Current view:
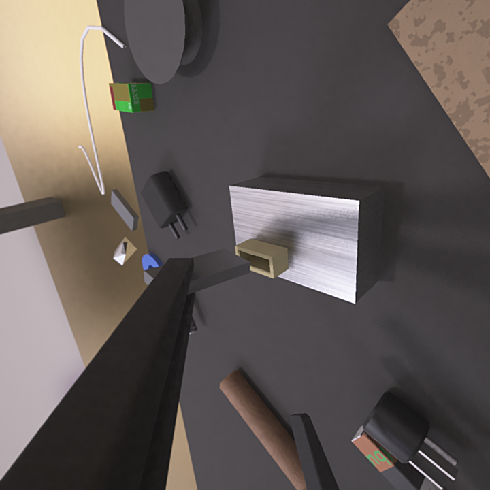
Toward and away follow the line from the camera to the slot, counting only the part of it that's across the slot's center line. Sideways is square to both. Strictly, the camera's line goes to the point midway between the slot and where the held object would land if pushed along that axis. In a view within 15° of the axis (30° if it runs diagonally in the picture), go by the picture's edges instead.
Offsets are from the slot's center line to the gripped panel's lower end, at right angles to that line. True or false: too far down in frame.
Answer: False
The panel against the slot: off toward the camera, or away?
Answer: away
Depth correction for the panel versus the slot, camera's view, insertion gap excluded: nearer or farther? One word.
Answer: nearer
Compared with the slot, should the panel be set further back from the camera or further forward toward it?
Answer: Further forward
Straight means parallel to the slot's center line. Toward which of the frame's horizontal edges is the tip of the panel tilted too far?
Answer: Toward the bottom edge
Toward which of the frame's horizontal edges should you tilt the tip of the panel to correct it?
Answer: Toward the top edge
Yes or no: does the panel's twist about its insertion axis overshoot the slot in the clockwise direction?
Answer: Yes
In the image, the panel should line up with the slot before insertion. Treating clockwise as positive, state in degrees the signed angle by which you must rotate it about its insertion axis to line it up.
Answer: -5.6°
